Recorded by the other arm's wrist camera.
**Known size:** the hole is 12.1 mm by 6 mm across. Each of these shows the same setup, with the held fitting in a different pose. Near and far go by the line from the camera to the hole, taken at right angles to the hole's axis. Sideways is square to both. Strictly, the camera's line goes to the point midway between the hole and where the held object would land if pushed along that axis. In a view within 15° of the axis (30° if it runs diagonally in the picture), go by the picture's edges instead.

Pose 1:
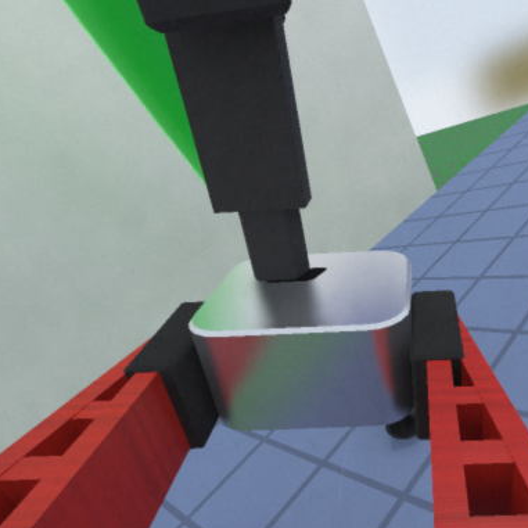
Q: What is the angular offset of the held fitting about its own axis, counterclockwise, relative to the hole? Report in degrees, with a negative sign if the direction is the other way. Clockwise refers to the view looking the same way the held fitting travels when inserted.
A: 1
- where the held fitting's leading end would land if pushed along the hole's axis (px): (279, 275)

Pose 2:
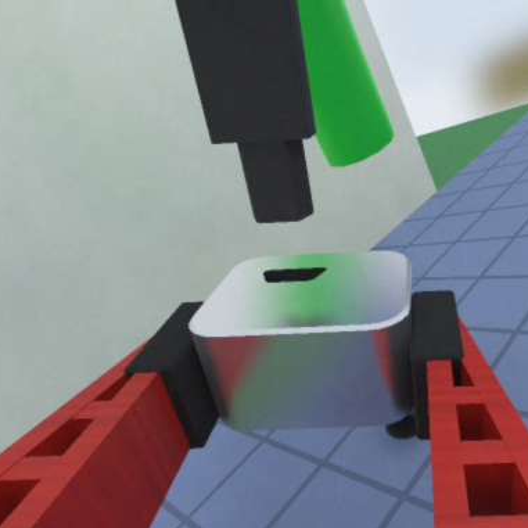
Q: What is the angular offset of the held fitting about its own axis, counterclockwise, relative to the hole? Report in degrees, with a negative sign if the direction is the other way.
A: 0
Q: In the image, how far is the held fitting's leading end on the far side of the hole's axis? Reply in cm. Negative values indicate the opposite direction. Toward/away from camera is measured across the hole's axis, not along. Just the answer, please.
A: 0.00
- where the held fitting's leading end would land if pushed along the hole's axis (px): (292, 275)

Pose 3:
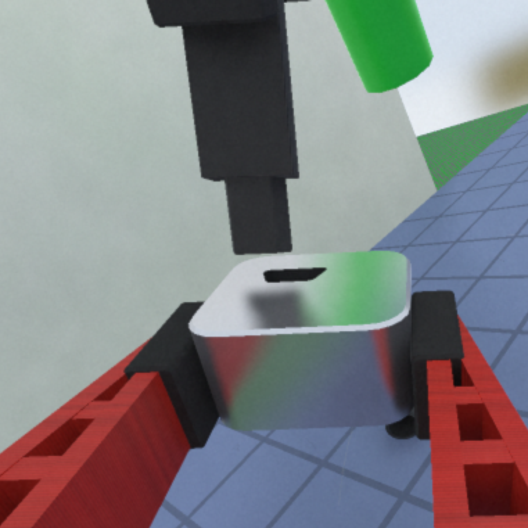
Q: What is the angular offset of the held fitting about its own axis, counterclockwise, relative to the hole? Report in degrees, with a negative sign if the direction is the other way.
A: 4
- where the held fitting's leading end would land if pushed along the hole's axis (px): (265, 276)

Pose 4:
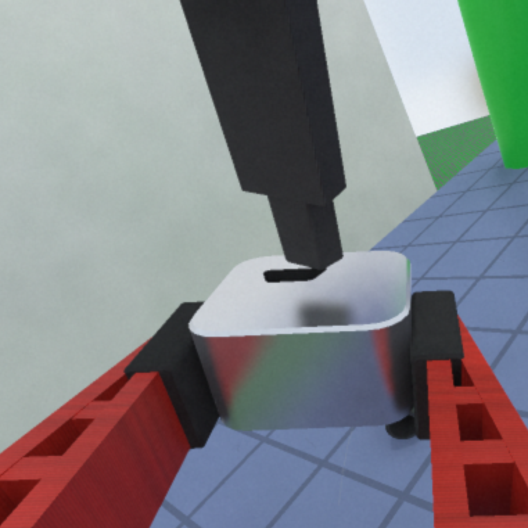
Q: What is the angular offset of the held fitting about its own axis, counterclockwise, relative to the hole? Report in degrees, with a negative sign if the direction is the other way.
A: -24
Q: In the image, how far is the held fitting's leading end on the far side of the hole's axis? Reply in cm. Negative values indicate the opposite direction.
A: -0.50
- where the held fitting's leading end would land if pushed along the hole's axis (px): (315, 282)

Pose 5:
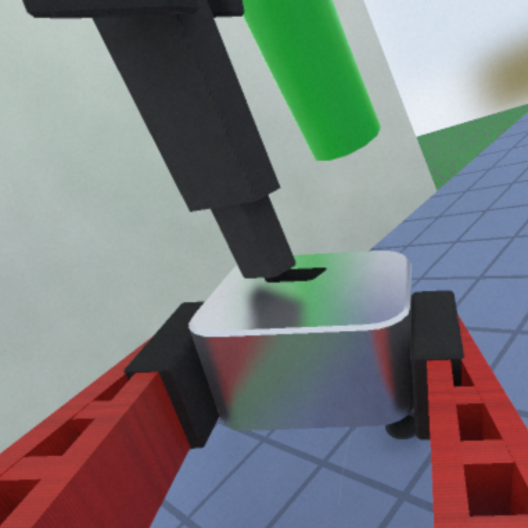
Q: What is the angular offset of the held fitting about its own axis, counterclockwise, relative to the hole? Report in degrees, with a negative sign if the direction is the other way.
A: -24
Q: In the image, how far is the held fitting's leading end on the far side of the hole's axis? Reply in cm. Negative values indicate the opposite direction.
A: -0.26
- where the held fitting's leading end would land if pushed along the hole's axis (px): (269, 284)

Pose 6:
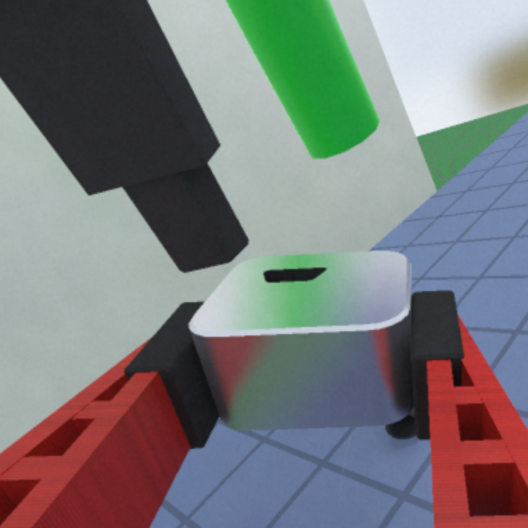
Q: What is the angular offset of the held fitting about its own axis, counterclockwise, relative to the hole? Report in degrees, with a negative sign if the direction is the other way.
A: 0
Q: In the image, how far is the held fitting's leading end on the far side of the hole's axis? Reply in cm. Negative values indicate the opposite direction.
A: -1.59
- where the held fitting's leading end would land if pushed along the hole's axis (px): (231, 328)

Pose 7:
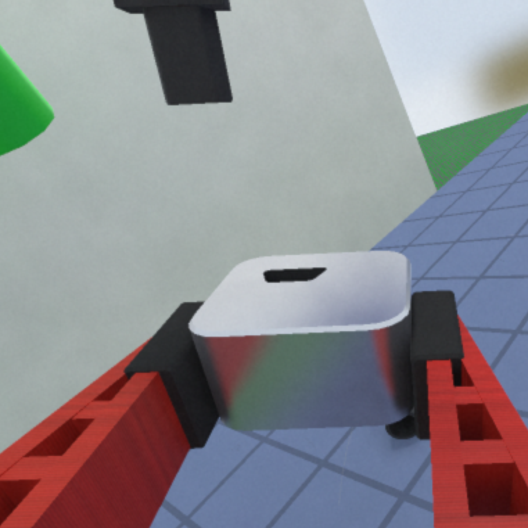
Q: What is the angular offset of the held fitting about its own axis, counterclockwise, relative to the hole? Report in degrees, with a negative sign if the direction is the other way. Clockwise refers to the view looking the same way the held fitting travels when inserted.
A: 9
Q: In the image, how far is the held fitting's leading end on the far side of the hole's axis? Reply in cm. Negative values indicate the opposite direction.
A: 0.93
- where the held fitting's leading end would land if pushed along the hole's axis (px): (239, 266)

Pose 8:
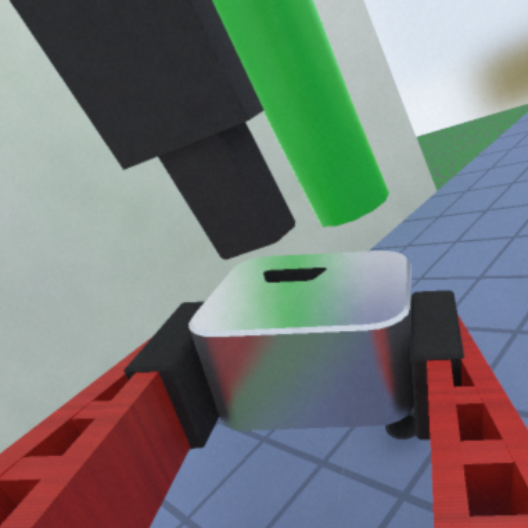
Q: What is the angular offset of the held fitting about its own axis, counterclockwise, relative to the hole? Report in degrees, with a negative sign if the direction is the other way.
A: 0
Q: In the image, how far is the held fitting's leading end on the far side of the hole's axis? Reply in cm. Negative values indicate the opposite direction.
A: -2.39
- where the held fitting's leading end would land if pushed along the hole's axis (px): (278, 344)
